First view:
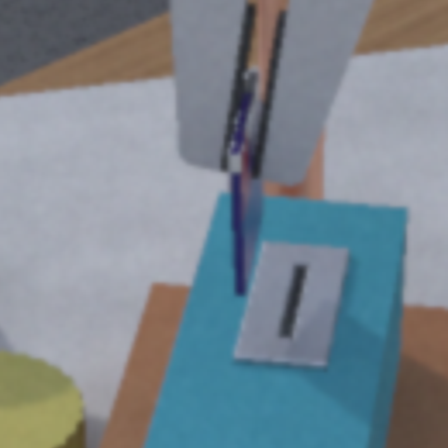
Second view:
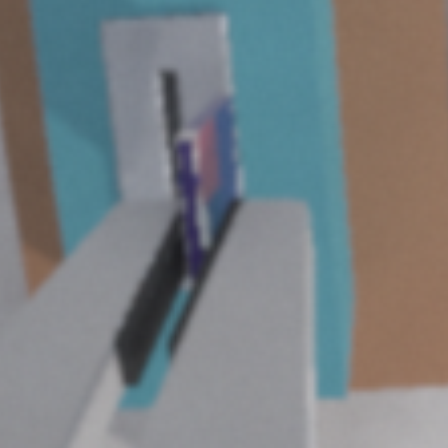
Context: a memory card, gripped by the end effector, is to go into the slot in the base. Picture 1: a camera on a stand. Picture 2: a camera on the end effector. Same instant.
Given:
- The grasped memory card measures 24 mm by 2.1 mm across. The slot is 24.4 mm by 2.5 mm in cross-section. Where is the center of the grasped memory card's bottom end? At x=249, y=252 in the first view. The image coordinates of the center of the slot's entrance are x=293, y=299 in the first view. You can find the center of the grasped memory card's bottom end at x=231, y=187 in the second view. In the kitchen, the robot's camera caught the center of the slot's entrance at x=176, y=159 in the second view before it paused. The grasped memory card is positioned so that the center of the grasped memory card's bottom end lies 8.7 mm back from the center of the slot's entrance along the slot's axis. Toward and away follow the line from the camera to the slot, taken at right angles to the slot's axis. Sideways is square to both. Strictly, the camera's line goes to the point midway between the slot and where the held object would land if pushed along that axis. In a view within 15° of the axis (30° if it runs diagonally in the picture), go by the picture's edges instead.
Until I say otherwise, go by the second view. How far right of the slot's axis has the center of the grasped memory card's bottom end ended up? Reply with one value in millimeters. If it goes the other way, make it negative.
8.2
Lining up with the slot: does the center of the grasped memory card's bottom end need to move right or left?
left
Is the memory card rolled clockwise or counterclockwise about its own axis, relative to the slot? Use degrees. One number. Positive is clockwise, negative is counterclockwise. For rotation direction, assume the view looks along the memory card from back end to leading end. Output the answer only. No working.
0
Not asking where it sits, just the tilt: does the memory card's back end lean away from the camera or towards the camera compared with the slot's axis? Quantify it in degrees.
8° towards
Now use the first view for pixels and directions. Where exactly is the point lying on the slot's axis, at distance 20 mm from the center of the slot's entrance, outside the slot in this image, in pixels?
x=295, y=206
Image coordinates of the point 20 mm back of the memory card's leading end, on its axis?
x=246, y=166
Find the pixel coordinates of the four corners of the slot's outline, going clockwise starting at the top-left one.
x=295, y=263, x=308, y=264, x=292, y=337, x=278, y=336
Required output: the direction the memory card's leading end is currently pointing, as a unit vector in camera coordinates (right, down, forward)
[0.00, 0.64, 0.77]
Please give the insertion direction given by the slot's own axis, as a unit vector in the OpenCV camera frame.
[-0.03, 0.75, 0.66]
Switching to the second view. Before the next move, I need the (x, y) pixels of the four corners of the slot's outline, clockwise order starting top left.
x=157, y=72, x=175, y=71, x=195, y=242, x=177, y=243
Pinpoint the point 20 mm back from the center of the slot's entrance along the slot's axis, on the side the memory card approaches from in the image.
x=151, y=214
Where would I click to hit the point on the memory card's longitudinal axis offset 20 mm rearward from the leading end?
x=210, y=222
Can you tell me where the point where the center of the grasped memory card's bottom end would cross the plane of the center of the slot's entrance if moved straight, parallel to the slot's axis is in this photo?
x=238, y=164
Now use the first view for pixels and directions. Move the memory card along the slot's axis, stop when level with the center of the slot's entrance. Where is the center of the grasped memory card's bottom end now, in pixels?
x=249, y=292
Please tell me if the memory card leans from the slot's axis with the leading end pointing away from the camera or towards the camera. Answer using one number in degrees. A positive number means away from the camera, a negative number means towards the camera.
9
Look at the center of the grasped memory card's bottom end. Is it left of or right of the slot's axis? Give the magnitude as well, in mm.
8.2 mm left
